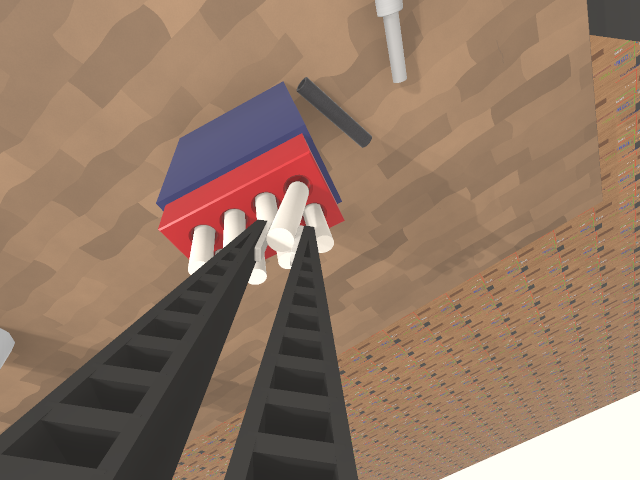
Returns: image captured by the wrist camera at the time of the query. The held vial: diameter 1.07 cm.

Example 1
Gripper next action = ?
Swing the held vial's back end 15° right and 10° away from the camera, pivoting on its tip. Then guide it straight in.
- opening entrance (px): [298, 188]
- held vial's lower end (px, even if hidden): [298, 190]
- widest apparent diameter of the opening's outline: 26 px
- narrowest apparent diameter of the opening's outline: 23 px
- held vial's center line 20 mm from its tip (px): [292, 208]
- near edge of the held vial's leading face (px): [296, 181]
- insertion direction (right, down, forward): [-0.20, -0.60, 0.78]
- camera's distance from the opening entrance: 17.1 cm
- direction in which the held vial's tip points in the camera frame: [0.09, -0.52, 0.85]
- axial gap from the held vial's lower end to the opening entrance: 3 mm
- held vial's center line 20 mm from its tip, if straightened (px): [305, 211]
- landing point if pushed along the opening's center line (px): [297, 187]
